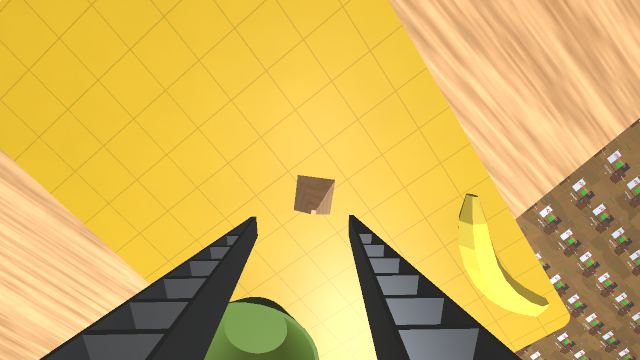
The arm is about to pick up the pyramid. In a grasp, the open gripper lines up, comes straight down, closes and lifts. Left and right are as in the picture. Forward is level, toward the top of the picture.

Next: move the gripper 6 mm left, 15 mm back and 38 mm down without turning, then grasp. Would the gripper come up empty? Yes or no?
Yes

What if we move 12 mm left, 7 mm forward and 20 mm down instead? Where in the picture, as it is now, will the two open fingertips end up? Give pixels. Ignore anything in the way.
(246, 204) and (328, 203)

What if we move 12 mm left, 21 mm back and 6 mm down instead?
(243, 250) and (328, 249)
